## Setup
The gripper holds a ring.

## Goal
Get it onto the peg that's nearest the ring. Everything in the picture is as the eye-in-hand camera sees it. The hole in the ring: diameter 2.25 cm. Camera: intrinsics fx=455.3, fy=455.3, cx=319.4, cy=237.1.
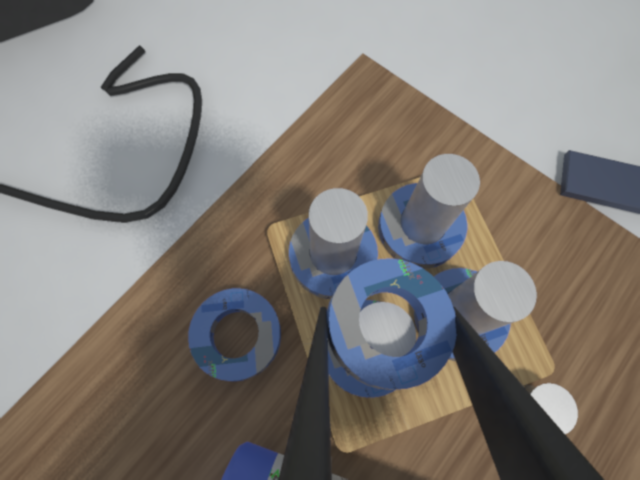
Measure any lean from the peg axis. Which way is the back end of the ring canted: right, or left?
It's canted right.

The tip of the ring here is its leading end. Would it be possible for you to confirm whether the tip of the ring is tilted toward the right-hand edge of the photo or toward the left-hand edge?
It is tilted toward the left-hand edge.

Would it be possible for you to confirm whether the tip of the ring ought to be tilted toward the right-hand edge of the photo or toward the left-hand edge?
It ought to be tilted toward the right-hand edge.

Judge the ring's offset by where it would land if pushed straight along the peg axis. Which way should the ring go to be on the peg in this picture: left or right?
left

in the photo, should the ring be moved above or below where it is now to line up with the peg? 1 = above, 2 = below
2

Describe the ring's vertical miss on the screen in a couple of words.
Too far up

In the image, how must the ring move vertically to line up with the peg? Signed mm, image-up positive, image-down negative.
-2.7 mm
